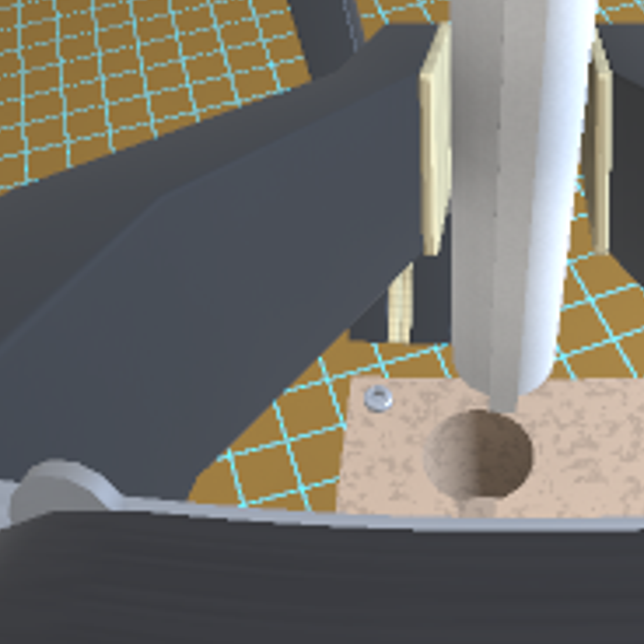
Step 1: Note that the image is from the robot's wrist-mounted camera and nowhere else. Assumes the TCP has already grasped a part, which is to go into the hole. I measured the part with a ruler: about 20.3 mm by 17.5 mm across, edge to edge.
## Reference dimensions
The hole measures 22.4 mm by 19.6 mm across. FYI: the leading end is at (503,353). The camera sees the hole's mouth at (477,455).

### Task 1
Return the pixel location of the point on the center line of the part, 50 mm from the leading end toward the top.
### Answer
(513,166)

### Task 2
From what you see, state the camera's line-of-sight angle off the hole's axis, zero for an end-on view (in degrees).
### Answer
31.0 degrees

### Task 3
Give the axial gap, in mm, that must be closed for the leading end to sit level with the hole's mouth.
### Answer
15 mm

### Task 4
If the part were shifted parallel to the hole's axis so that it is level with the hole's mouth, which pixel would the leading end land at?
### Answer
(504,400)

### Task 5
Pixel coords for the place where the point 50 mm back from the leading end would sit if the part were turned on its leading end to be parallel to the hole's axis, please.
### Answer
(498,143)

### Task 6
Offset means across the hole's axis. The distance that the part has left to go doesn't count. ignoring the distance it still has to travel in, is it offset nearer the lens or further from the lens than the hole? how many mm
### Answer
further from the lens, 12 mm

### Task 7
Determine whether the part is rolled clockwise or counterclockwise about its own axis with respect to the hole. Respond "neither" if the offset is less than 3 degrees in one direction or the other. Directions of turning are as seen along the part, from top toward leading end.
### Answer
neither

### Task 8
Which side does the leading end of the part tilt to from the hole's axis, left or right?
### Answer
Left

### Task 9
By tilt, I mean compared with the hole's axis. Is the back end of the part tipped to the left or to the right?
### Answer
right

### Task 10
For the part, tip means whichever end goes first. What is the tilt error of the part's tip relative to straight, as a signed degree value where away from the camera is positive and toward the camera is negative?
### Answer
+5.2°

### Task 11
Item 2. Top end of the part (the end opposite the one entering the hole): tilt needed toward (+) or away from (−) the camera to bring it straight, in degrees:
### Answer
-5.2°
